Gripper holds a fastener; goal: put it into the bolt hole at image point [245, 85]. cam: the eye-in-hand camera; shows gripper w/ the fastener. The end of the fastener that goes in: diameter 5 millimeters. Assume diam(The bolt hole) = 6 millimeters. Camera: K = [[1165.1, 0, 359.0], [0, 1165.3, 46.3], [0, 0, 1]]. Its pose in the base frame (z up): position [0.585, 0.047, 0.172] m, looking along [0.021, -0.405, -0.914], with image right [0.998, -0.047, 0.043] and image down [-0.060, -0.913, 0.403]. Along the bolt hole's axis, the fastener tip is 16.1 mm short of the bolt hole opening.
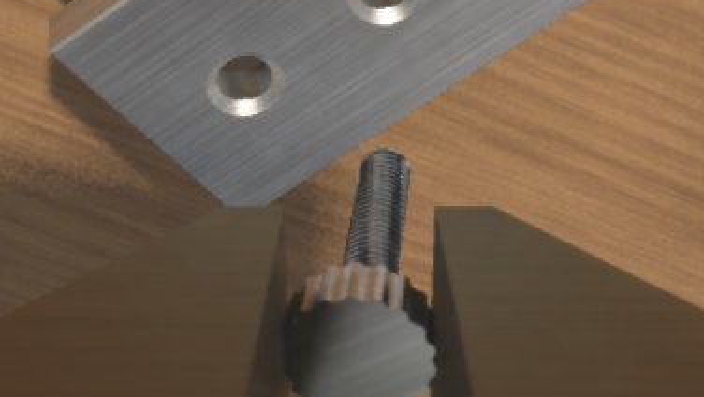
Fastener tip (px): [385, 169]
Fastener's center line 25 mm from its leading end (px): [359, 340]
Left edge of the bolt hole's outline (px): [218, 91]
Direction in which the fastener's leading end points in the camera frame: [0.10, -0.43, 0.90]
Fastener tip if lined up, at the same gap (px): [264, 187]
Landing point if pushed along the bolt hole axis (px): [354, 69]
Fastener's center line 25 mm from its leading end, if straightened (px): [451, 379]
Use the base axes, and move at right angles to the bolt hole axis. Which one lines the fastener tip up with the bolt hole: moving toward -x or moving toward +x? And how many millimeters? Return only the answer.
-x, 12 mm
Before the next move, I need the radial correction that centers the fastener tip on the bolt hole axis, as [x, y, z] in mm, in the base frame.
[-11.6, -0.3, 1.6]
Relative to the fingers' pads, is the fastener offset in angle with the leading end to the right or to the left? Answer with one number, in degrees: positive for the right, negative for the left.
+6
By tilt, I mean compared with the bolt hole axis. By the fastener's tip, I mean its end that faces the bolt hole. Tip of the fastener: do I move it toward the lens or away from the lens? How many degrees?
Toward the lens, 13°
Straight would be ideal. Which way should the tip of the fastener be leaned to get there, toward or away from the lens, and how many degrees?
Toward the lens, 13°
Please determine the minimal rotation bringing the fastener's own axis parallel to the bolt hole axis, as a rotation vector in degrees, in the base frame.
[11, 16, 2]
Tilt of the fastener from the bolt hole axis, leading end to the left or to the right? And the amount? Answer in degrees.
Right, 14°
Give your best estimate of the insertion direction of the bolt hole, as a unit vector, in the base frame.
[-0.14, 0.22, -0.97]
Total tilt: 20°
